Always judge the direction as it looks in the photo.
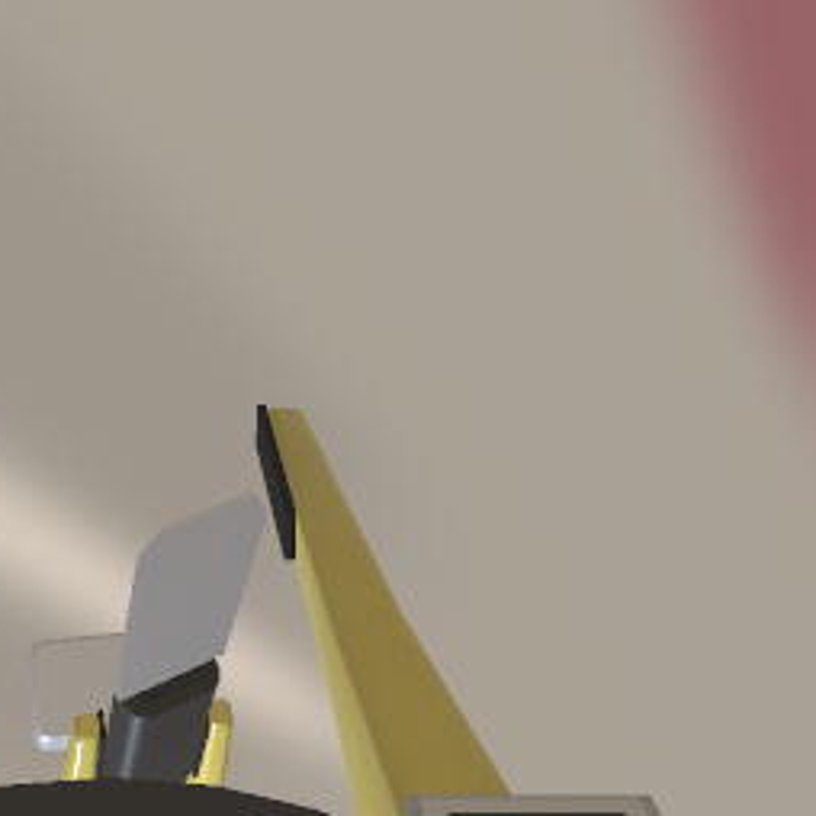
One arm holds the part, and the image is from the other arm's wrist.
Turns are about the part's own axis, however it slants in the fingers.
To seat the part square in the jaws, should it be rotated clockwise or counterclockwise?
Clockwise

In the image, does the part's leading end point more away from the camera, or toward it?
Toward
